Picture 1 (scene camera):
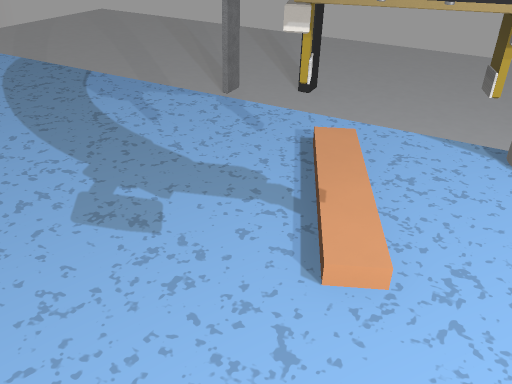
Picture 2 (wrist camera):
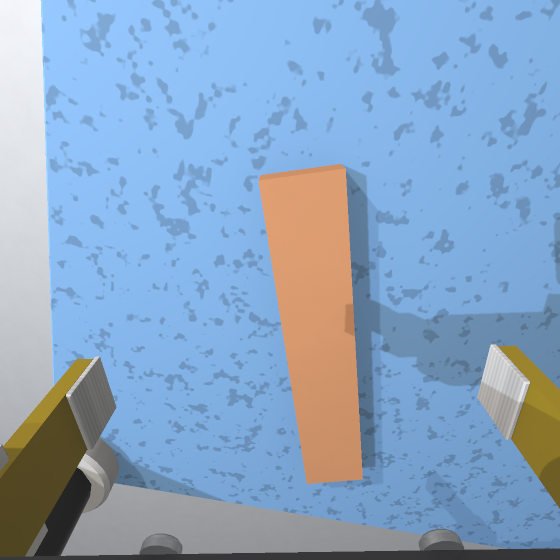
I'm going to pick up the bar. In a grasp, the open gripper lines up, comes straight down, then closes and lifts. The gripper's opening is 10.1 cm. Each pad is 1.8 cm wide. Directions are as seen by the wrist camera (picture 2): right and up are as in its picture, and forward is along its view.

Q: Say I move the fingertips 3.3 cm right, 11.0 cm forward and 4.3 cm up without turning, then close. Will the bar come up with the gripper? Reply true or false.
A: true

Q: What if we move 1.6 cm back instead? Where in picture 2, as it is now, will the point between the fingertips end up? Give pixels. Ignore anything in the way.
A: [295, 396]

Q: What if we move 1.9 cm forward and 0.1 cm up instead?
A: [291, 359]
